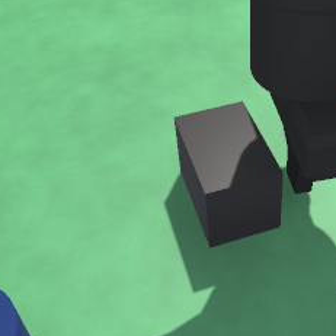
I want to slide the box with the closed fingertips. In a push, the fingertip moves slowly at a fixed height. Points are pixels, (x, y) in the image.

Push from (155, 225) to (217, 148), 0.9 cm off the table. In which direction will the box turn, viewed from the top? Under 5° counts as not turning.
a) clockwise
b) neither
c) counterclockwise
a

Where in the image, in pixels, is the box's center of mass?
(226, 171)

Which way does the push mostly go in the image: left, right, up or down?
up
